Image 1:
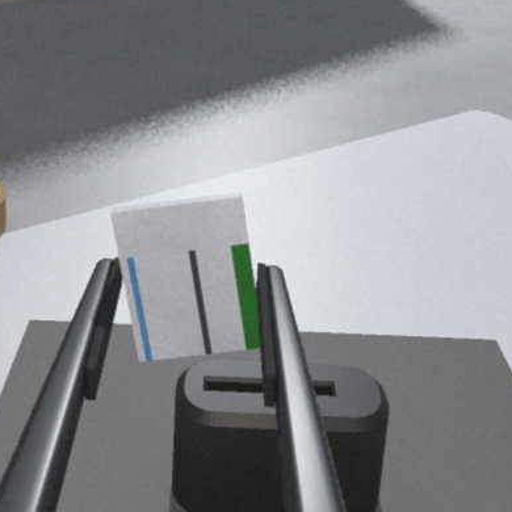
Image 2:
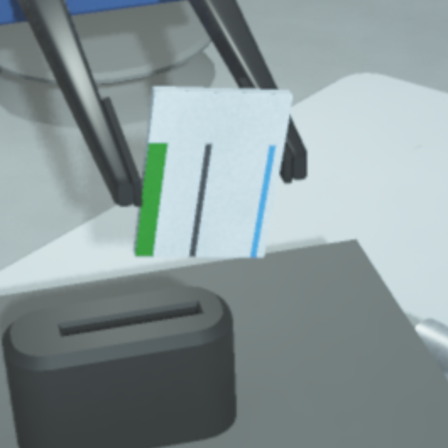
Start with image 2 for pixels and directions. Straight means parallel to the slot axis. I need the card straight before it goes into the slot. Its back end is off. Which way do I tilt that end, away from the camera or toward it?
Toward the camera.
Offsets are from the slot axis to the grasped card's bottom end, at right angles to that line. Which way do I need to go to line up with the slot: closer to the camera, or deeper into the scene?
Closer to the camera.
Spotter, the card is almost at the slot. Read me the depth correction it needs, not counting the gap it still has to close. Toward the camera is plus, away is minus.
+5.0 mm
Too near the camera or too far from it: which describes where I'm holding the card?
Too far from it.
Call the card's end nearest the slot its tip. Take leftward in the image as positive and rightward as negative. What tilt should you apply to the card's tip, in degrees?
-10.3°
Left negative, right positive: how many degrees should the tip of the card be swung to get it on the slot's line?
10.3°
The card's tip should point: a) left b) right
b
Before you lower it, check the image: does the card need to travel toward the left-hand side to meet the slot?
Yes
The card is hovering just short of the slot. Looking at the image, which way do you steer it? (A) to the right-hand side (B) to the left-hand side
B
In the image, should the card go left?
Yes
